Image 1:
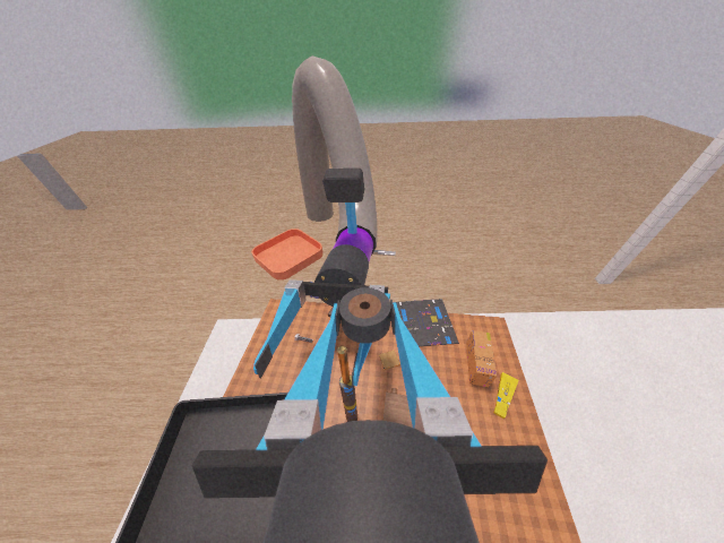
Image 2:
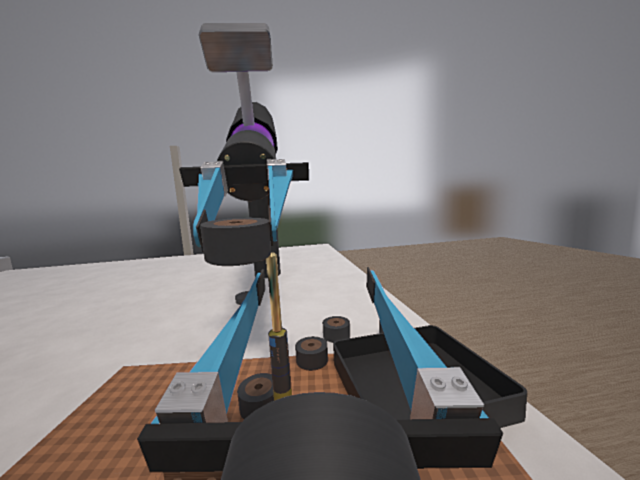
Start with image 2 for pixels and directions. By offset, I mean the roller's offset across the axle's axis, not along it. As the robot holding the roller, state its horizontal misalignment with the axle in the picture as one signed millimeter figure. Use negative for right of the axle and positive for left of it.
+21 mm
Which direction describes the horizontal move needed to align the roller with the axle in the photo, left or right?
Right
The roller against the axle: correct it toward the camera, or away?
away
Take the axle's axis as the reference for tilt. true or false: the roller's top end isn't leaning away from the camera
true
